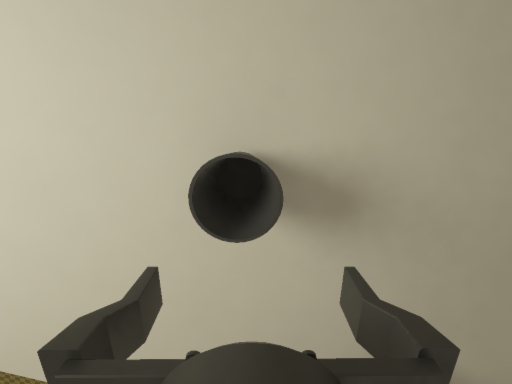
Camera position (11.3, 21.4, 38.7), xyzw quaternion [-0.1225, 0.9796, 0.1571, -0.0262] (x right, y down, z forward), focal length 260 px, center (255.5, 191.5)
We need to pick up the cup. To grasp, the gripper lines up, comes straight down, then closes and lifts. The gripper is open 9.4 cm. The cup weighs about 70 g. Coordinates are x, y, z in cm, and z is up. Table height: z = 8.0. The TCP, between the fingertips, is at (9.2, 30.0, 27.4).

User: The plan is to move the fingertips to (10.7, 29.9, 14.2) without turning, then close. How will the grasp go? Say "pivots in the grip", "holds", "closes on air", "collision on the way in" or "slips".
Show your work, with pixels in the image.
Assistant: Open fingertips: (190, 195) and (285, 195)
Their height above the table: 6.2 cm
Way in: clear.
The fingers overlap it by 2.4 cm from their tips.
Width at the pads: 8.4 cm
Once gripped, the pads press on it about 10° from head-on.
Weight: about 70 g
Center of mass: (238, 185), 0.3 cm horizontally from the middle of where it's gripped
The pads can hold that.
Answer: holds

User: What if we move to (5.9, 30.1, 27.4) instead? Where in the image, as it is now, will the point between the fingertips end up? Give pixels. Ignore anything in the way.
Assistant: (310, 300)
